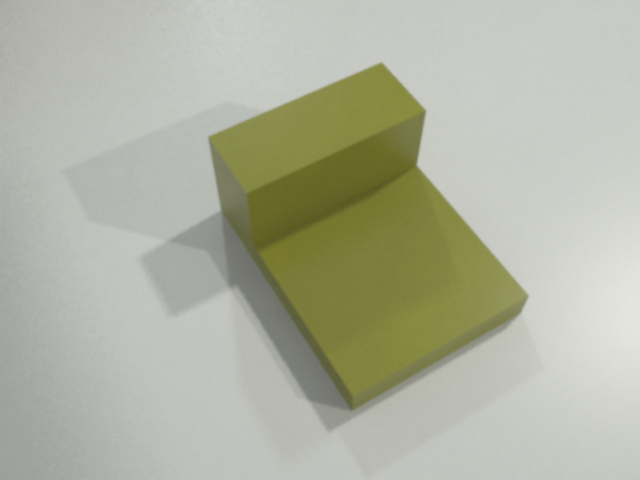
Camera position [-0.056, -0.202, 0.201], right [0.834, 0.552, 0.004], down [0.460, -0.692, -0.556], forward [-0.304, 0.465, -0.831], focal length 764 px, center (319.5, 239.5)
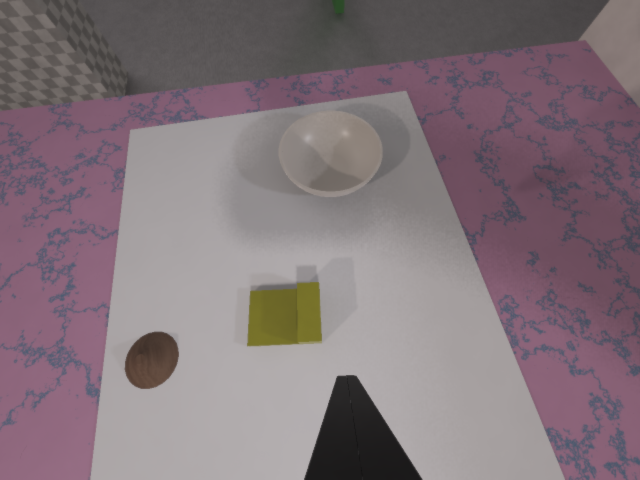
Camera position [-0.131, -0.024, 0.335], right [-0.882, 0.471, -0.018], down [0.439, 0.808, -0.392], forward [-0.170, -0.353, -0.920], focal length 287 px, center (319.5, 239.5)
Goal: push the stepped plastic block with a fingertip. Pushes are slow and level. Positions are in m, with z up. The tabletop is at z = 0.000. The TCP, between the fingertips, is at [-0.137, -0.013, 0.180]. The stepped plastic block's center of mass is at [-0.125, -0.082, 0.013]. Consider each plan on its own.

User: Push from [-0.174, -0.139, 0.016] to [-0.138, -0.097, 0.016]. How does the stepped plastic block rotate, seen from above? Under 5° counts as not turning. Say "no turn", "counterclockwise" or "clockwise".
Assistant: no turn

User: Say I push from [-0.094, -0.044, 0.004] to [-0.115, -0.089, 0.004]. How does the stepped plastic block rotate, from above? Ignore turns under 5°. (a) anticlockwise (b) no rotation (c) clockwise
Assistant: c

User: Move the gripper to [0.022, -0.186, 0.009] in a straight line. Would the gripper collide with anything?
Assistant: No.

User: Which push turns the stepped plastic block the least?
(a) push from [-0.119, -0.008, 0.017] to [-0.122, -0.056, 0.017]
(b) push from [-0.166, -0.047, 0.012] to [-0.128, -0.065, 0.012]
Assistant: (a)
